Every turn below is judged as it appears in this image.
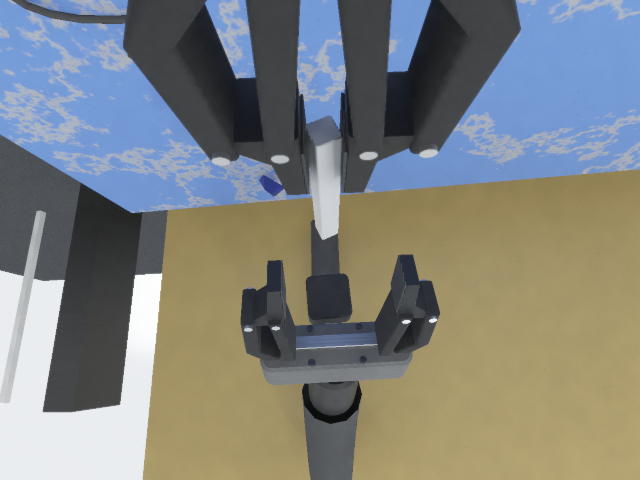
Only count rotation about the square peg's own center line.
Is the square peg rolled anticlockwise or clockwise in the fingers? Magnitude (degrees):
anticlockwise, 23 degrees
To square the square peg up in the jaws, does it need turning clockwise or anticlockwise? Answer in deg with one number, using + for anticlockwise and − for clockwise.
-23
